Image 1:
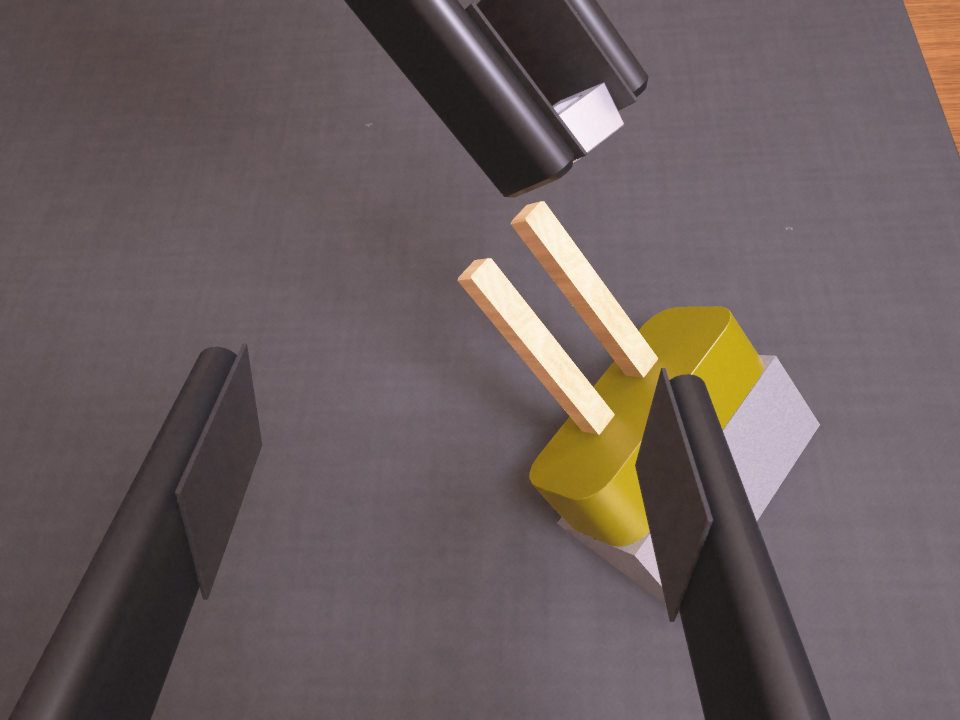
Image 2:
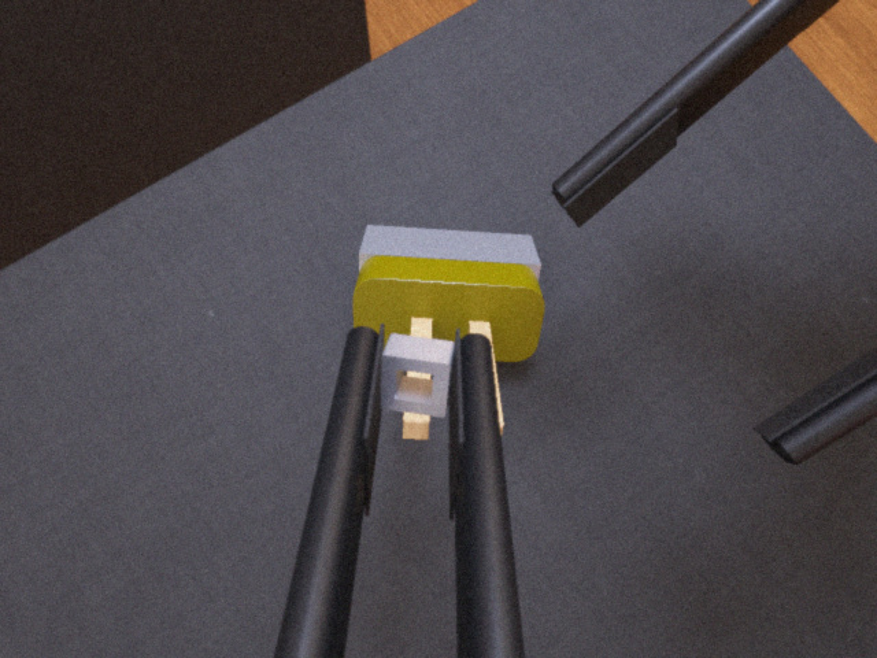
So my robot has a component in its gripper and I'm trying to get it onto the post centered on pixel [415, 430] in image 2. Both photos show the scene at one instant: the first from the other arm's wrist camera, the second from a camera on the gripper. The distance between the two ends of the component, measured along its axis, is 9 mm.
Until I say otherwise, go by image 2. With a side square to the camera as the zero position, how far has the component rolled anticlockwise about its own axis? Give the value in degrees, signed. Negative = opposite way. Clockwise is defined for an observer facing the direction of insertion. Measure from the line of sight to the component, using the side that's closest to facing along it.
10.6
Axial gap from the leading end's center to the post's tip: 11.6 mm
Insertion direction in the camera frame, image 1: [0.60, 0.70, 0.38]
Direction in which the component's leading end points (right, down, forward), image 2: [0.14, -0.52, 0.85]
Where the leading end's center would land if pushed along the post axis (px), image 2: (422, 337)
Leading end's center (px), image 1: (578, 149)
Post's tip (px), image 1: (526, 211)
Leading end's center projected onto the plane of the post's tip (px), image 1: (607, 193)
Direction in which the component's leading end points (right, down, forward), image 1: [0.50, 0.79, 0.34]
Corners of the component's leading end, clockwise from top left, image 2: (390, 332), (455, 341), (450, 393), (389, 384)

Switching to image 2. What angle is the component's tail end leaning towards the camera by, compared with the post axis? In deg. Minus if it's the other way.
0.6
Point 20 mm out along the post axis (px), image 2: (413, 483)
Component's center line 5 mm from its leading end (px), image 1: (567, 128)

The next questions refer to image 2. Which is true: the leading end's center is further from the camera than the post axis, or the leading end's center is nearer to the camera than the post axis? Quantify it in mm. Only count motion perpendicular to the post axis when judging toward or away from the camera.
Nearer, 32.7 mm

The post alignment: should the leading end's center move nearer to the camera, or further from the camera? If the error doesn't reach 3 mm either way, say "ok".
Further
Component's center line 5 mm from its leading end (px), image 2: (417, 375)
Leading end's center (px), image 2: (421, 363)
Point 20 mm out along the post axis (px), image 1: (479, 148)

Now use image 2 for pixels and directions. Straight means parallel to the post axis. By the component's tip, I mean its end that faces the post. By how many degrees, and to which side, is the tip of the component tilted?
8.1° to the right

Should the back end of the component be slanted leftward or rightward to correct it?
It should be slanted rightward.
